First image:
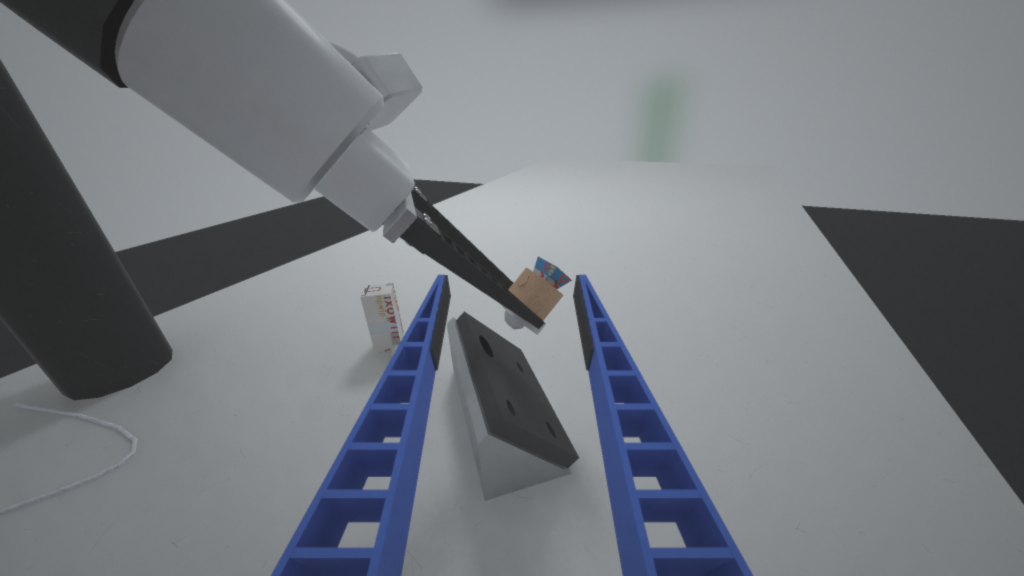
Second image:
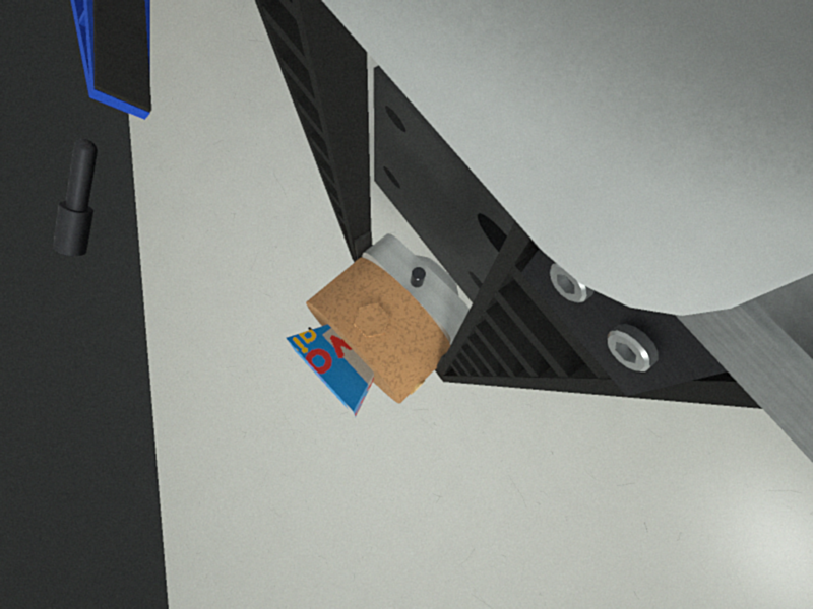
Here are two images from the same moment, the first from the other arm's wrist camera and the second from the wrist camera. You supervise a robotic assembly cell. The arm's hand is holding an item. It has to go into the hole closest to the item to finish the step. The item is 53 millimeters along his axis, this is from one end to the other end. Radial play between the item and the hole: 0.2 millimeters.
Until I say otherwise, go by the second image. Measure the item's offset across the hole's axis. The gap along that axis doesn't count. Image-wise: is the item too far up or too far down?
Too far up
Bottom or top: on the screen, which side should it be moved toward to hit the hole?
bottom
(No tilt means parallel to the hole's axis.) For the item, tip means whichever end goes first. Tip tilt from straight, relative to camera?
2.4° away from the camera.
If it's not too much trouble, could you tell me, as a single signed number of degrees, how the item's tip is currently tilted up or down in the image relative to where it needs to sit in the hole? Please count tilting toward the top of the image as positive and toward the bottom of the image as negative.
+7.9°
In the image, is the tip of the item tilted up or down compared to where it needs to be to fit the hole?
up
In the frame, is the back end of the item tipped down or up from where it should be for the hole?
down
